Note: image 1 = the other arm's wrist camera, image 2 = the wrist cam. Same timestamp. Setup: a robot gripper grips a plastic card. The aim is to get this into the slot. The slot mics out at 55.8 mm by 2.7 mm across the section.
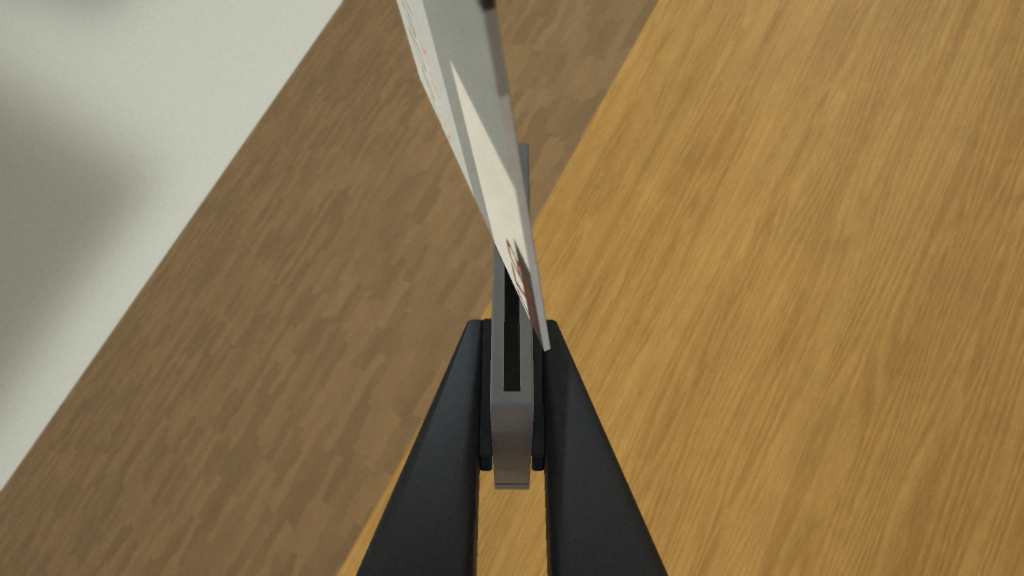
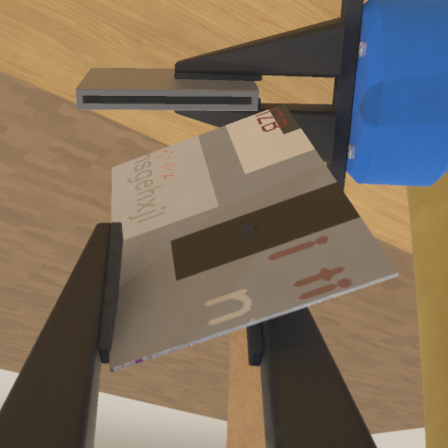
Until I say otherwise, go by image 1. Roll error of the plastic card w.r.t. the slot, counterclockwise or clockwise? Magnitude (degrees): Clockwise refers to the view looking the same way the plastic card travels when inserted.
21° counterclockwise
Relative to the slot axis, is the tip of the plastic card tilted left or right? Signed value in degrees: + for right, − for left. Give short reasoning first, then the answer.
Tip at (476, 196)
30 mm back along its center line: (433, 26)
If it were straight, that would be at (465, 9)
The difference has a component of 32.6 px left
At about 9.14 px/mm, that's 32.6 / 9.14 = 3.6 mm
Its tail end leans asin(3.6 / 30) = 7° that way, so its tip points right
=> 7
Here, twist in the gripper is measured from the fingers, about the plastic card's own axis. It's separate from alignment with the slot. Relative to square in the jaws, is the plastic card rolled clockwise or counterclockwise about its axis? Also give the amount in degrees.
20° counterclockwise
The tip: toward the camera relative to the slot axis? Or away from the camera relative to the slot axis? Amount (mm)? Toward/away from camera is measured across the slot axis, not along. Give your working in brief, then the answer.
Image 1: tip at (476, 196), slot at (512, 255)
Image 2: tip at (197, 137), slot at (166, 100)
Let g be the gap along the axis, d the offset away from image 1's camera, and s the offset to the right in image 1
s ≈ -5.4 mm
In image 1 it looks 8.5 mm out along the axis: 0.62 g + 0.78 d + 0.03 s = 8.5
In image 2 it looks 10.0 mm across the axis (right is positive): -0.99 d - 0.14 s = 10.0
Solving: g = 25.7 mm, d = -9.3 mm
=> 9.3 mm toward
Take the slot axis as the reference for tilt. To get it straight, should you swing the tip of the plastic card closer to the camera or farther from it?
closer
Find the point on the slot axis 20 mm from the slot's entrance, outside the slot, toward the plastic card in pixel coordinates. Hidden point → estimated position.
(512, 177)
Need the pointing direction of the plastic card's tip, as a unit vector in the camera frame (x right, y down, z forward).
[0.12, 0.50, 0.86]
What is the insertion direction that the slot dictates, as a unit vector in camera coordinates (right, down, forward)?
[0.00, 0.58, 0.81]
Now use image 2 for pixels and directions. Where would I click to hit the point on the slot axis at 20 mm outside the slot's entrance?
(165, 115)
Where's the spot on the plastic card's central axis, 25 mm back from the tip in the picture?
(207, 174)
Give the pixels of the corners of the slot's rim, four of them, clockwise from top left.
(82, 95), (252, 96), (251, 104), (82, 103)
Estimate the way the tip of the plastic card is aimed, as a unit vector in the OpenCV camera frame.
[-0.07, -0.46, 0.88]
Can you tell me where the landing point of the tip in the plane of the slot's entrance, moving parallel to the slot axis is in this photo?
(195, 115)
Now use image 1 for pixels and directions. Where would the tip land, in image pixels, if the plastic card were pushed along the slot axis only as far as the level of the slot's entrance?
(482, 297)
